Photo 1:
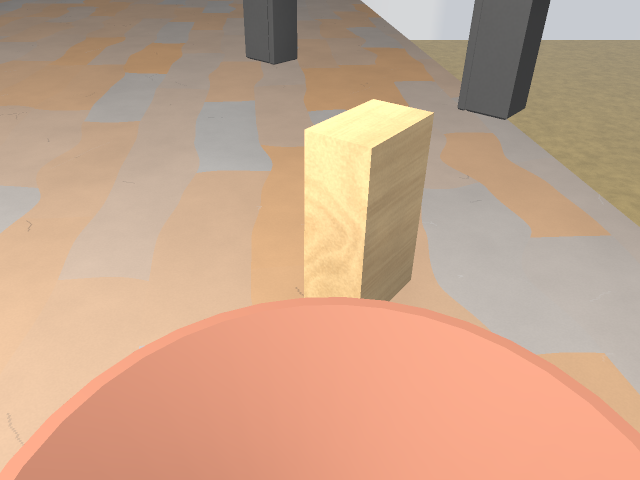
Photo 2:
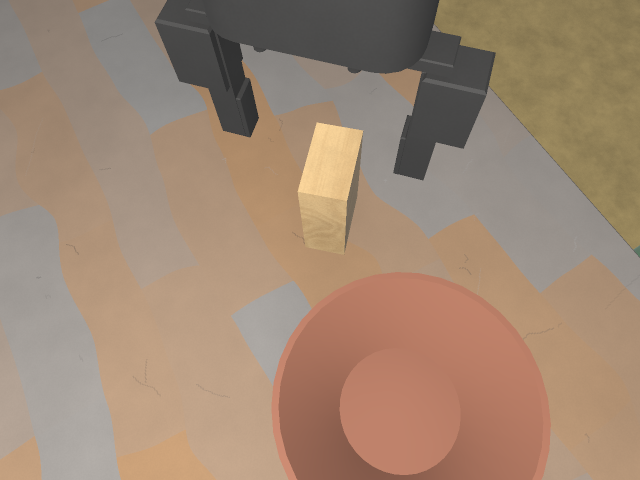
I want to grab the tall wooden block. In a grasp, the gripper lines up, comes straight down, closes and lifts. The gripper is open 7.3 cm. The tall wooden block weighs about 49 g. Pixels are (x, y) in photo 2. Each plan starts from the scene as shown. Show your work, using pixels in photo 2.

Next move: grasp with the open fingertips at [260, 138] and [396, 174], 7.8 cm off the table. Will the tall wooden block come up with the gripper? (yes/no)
Way in: clear.
Between the pads: nothing. They close 0.3 cm short of it.
Answer: no

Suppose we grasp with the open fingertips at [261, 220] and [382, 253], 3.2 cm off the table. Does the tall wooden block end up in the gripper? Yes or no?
Way in: clear.
The fingers overlap it by 4.2 cm from their tips.
Width at the pads: 2.5 cm
Once gripped, the pads press on it head-on.
Weight: about 49 g
Center of mass: [331, 194], 2.1 cm horizontally from the middle of where it's gripped
The pads can hold that.
Answer: Yes

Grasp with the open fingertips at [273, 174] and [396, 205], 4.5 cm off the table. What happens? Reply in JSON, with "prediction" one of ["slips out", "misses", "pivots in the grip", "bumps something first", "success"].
Way in: clear.
The fingers overlap it by 2.9 cm from their tips.
Width at the pads: 2.5 cm
Once gripped, the pads press on it head-on.
Weight: about 49 g
Center of mass: [331, 194], 0.1 cm horizontally from the middle of where it's gripped
The pads can hold that.
Answer: {"prediction": "success"}

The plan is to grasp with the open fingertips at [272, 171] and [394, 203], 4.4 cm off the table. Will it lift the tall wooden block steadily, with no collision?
Way in: clear.
The fingers overlap it by 3.0 cm from their tips.
Width at the pads: 2.5 cm
Once gripped, the pads press on it head-on.
Weight: about 49 g
Center of mass: [331, 194], 0.1 cm horizontally from the middle of where it's gripped
The pads can hold that.
Answer: Yes.

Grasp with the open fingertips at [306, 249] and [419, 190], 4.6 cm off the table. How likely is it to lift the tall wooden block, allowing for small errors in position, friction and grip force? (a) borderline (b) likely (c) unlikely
Way in: clear.
The fingers overlap it by 2.9 cm from their tips.
They meet a corner or a slope.
That's too steep for friction to hold.
Answer: c

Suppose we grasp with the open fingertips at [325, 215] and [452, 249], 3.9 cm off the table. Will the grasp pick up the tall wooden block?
Way in: a finger hits the tall wooden block at [322, 186].
Answer: No
